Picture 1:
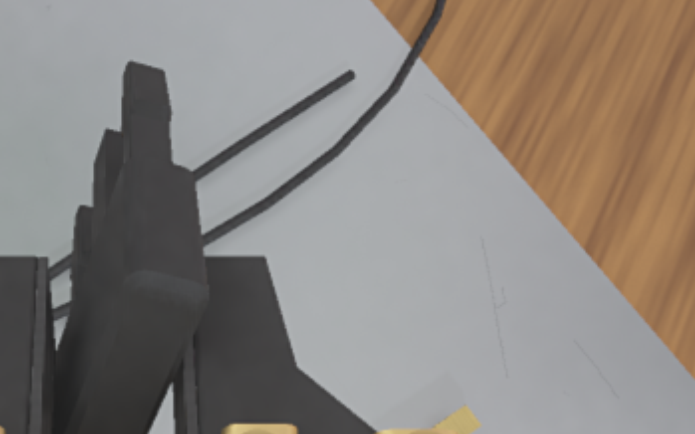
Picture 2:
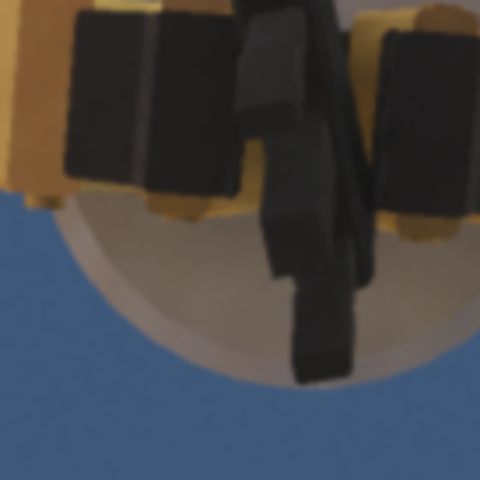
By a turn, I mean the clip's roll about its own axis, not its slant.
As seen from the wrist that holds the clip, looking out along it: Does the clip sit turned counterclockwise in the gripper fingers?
No
